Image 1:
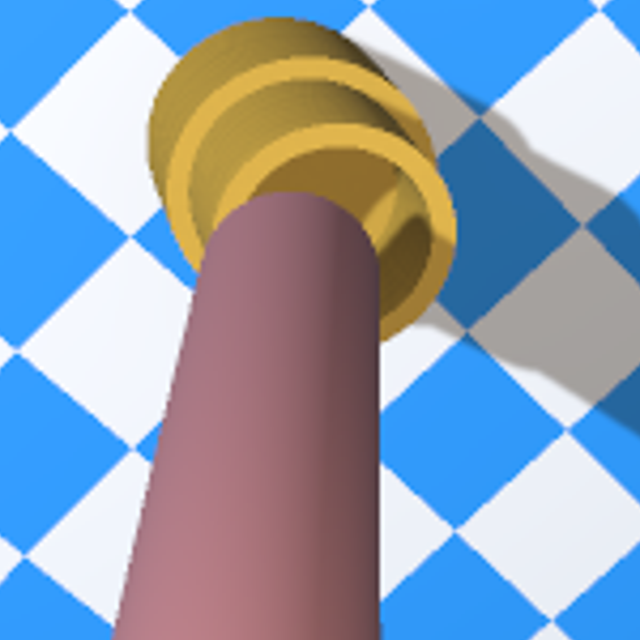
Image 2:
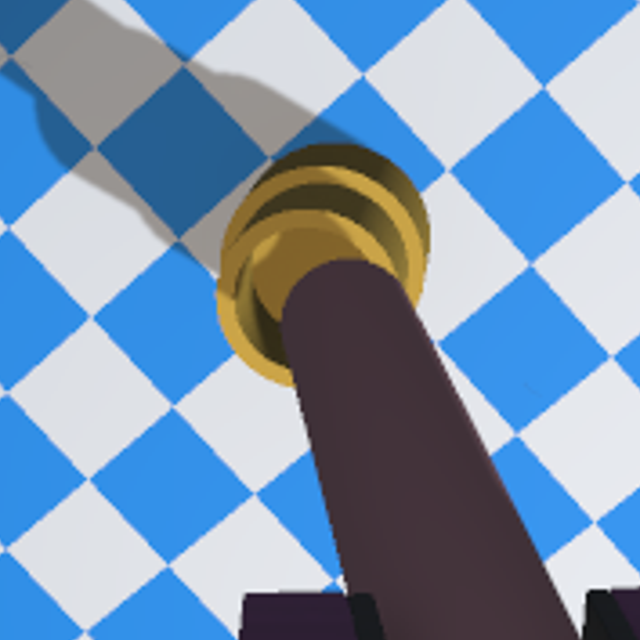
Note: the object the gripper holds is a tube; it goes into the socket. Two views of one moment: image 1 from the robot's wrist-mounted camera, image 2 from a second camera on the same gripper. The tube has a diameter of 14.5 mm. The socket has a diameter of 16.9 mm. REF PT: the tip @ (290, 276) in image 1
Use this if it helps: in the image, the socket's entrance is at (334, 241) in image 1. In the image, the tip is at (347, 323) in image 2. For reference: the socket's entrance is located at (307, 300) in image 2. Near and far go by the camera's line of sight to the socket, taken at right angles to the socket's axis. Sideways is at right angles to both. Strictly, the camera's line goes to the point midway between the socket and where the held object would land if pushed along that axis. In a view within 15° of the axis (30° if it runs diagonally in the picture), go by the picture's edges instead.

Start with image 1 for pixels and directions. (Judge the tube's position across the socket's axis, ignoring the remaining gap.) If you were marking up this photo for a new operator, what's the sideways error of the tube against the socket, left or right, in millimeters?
Left, 4.6 mm

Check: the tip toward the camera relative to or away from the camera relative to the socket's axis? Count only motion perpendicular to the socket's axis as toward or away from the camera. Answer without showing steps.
Toward

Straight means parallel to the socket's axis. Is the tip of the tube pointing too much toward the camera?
No

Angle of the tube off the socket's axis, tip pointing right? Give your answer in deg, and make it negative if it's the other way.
9

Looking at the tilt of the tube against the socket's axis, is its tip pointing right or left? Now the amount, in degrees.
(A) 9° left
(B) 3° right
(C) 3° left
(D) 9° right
D
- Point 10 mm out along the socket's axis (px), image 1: (356, 277)
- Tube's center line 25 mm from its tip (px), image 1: (277, 379)
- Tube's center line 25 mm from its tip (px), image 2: (374, 395)
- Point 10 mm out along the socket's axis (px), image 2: (298, 322)
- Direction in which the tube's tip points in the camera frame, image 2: [0.00, -0.29, 0.96]
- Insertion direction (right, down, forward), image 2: [0.19, -0.26, 0.95]
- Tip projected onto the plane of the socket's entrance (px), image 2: (353, 303)
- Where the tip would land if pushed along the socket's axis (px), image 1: (273, 244)
